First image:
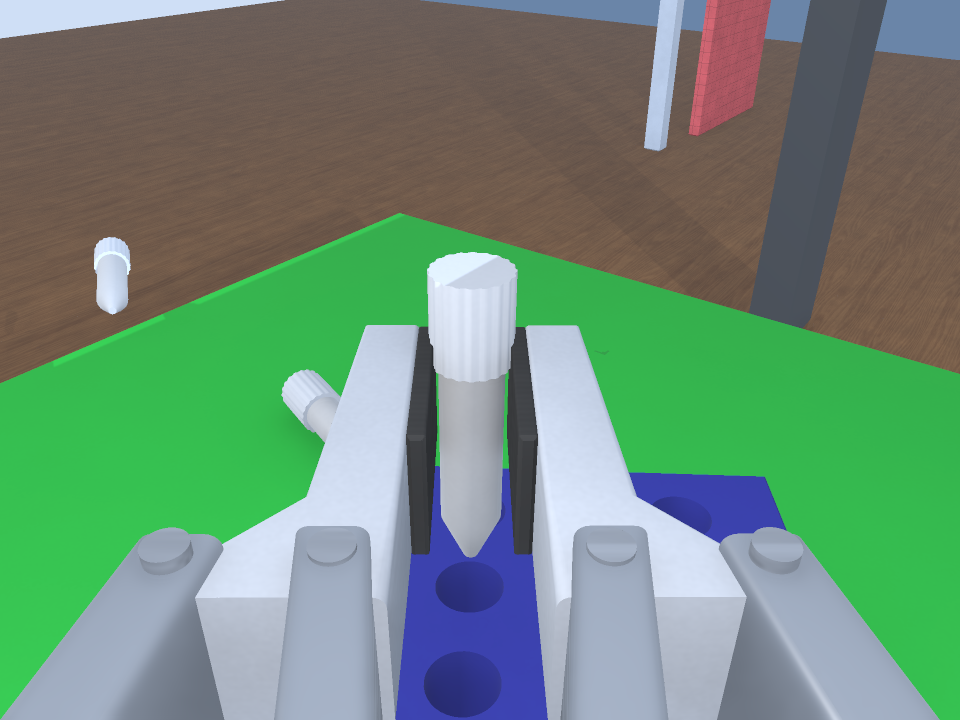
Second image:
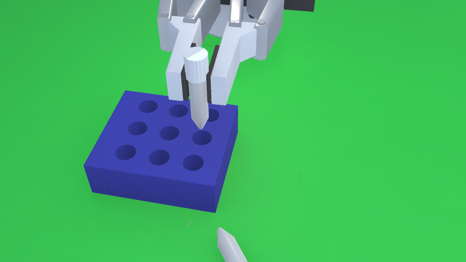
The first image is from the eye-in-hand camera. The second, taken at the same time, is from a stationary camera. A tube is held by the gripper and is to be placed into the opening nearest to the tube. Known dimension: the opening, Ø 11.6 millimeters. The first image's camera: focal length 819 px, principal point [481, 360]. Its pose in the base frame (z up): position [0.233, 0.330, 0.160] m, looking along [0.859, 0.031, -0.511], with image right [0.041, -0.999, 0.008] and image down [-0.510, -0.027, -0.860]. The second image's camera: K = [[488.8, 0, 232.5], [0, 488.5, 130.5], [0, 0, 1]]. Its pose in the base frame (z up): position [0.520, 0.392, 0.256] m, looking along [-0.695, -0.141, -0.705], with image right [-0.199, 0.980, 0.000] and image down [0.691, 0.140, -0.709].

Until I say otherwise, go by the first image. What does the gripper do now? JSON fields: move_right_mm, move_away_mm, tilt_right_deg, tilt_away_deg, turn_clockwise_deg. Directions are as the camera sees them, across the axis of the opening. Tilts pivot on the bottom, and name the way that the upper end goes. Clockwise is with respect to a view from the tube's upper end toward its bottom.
{"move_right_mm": -0.2, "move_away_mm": 0.1, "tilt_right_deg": 0, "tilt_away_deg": 0, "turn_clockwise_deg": 0}
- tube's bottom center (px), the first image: [470, 552]
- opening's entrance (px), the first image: [469, 586]
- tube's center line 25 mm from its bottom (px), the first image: [471, 428]
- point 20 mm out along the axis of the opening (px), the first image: [469, 494]
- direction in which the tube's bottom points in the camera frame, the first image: [-0.01, 0.86, 0.51]
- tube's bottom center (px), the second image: [200, 127]
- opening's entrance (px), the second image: [201, 137]
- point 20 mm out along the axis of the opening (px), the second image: [200, 112]
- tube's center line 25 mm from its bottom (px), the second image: [198, 93]
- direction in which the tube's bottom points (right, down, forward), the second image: [0.00, 0.71, 0.70]
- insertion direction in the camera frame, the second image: [0.00, 0.71, 0.71]
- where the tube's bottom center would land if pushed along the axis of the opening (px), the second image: [201, 137]
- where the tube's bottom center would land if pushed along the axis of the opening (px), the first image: [470, 586]

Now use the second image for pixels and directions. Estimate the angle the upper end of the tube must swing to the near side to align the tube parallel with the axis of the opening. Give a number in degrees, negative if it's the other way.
0
